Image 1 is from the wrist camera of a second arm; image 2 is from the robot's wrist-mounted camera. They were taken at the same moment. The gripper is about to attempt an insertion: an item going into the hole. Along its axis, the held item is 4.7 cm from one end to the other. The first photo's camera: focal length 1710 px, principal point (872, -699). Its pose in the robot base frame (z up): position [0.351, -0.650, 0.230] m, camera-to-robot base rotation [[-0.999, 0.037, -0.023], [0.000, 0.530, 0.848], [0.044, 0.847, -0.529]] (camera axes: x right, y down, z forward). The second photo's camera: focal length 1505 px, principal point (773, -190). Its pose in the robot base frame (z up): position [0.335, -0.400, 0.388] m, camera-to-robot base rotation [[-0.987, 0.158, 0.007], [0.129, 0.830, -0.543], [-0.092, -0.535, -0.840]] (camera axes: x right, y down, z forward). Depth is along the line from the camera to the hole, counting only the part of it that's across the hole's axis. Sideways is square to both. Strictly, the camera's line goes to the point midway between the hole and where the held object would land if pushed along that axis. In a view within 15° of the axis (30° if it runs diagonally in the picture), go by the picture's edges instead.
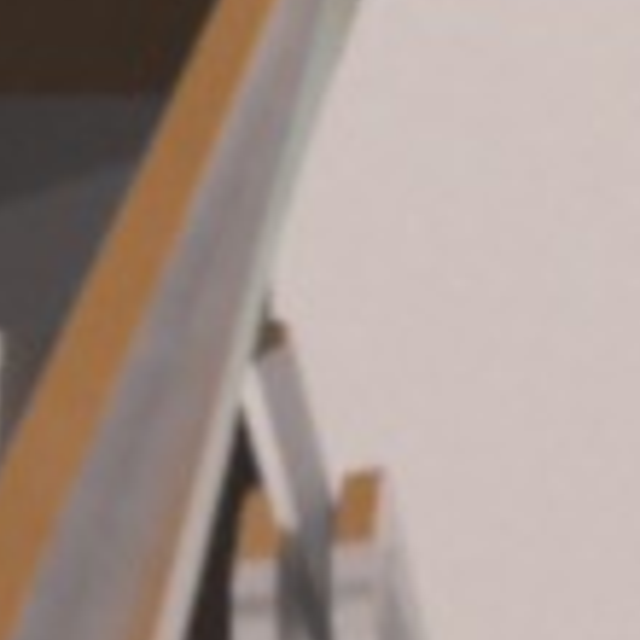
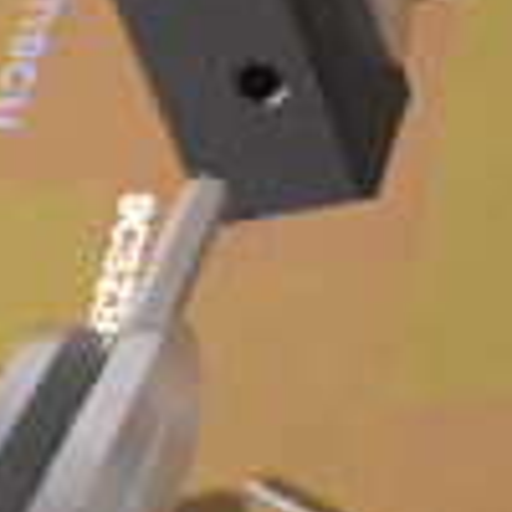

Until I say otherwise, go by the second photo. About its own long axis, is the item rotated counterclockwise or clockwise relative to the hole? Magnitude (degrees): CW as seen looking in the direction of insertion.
Can't tell exactly from this view: probably between 17° clockwise and 12° counterclockwise. I'd look again from closer, or from another side.
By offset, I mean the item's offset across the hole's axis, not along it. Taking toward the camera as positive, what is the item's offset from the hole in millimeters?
1 mm
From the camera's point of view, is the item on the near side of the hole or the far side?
The near side.
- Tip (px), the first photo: (259, 338)
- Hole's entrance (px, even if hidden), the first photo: (211, 151)
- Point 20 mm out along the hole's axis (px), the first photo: (246, 304)
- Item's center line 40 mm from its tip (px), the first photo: (328, 596)
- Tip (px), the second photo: (207, 192)
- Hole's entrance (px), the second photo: (259, 85)
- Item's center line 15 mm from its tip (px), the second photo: (167, 281)
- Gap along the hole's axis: 2.3 cm
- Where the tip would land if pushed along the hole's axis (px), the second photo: (264, 77)
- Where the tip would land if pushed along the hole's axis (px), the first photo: (218, 160)
